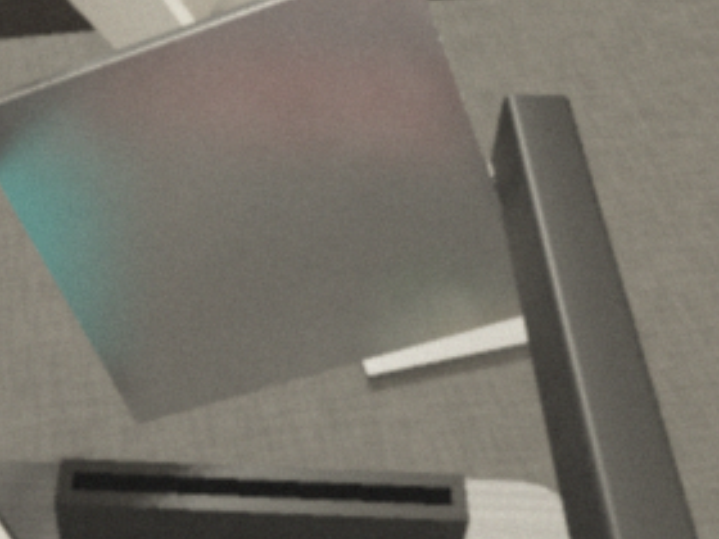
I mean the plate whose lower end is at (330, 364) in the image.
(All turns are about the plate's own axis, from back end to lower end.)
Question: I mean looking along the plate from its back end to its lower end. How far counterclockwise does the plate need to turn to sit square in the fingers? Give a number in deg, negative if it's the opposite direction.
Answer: +3
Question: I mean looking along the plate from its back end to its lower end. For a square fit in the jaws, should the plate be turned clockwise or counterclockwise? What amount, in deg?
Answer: counterclockwise, 3°
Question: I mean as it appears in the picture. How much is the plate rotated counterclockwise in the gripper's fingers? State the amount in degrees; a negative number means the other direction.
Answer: -3
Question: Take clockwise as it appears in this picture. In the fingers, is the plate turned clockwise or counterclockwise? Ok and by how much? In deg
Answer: clockwise, 3°
